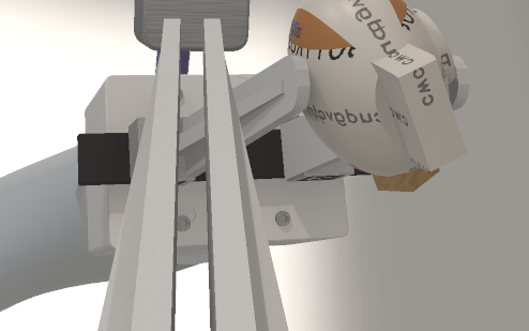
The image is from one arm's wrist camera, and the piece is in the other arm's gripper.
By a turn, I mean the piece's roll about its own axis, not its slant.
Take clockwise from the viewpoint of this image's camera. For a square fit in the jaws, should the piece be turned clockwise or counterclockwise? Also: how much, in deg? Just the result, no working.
Clockwise, 25°
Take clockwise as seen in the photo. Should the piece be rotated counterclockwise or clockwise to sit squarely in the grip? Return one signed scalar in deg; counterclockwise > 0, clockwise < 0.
-25
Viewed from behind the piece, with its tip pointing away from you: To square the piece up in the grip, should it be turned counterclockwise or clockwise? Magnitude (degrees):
Counterclockwise, 25°
